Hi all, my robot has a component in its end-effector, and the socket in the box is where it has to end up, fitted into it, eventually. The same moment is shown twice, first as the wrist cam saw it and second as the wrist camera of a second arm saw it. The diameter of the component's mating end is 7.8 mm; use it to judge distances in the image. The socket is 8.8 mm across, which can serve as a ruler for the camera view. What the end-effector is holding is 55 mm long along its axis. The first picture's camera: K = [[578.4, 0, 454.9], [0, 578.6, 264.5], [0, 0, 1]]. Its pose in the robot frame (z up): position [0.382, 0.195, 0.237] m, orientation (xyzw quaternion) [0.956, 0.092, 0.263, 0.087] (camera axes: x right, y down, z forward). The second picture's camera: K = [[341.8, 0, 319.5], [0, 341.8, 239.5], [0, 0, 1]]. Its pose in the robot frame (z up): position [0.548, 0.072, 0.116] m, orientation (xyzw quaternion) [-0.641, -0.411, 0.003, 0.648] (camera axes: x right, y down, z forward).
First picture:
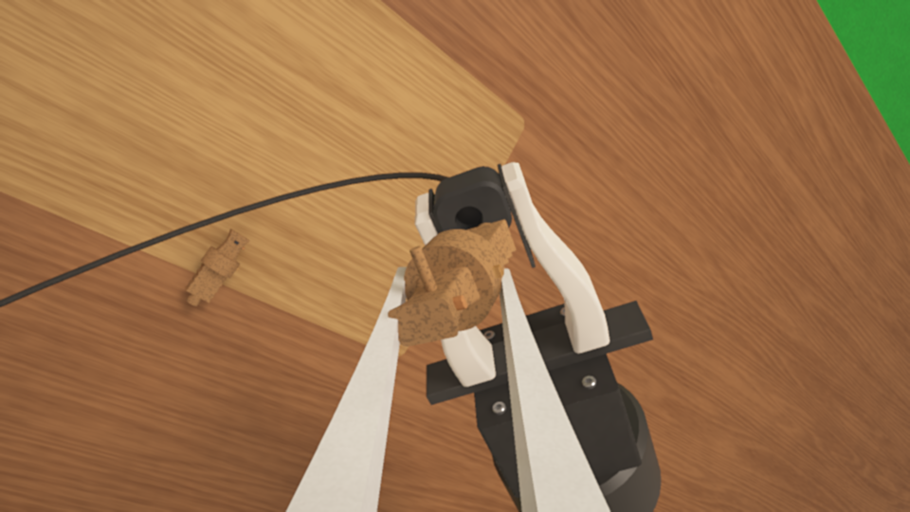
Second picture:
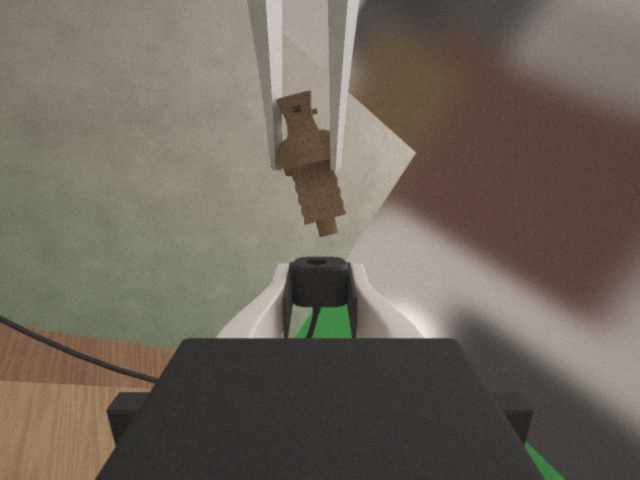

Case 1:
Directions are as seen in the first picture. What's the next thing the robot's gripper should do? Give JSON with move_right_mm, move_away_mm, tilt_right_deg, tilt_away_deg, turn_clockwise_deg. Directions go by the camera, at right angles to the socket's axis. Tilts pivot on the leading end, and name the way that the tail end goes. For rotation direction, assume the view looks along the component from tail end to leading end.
{"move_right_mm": -5.4, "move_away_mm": -0.5, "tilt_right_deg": 17, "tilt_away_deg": 6, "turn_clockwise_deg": 0}
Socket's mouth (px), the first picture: (469, 219)
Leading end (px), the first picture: (488, 235)
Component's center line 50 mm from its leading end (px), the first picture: (430, 312)
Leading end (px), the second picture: (329, 235)
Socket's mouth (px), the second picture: (316, 261)
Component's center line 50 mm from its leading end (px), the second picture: (297, 111)
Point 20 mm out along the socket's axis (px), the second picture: (316, 213)
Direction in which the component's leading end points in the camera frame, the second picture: [0.25, 0.97, 0.03]
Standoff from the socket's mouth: 11.6 mm
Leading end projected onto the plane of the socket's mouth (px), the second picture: (329, 263)
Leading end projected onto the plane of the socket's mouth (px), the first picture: (486, 219)
